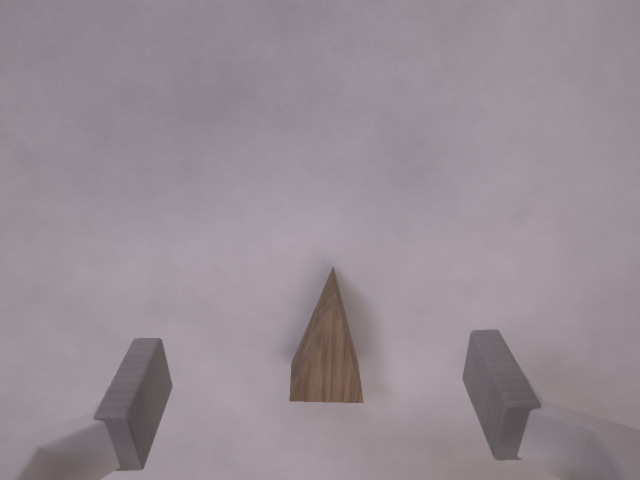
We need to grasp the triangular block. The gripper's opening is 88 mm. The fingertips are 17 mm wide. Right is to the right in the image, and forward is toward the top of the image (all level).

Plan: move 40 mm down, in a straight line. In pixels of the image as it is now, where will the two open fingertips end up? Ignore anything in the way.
(197, 286) and (433, 281)

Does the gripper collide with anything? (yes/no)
no

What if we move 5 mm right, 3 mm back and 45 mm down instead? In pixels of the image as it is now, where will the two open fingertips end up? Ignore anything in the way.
(213, 287) and (441, 282)

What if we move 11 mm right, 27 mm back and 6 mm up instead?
(212, 440) and (493, 433)

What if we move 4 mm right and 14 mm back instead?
(187, 397) and (471, 389)
